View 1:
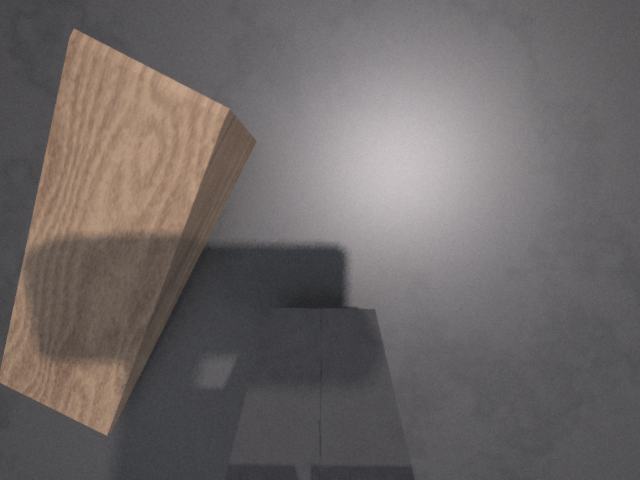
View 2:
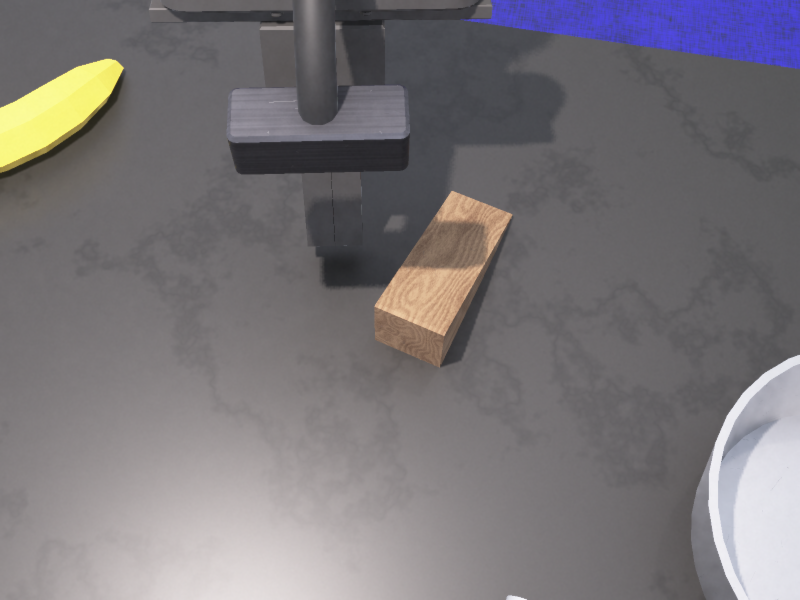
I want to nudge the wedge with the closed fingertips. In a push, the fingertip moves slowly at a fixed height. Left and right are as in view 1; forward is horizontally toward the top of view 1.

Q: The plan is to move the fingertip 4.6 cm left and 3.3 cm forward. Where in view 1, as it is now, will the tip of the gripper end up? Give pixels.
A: [136, 197]

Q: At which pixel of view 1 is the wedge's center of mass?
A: [130, 220]

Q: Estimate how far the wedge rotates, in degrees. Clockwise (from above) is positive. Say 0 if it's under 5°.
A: -23

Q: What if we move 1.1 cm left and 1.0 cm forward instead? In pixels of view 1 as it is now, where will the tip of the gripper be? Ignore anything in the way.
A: [278, 291]

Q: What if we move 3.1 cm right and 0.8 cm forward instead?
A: [444, 297]
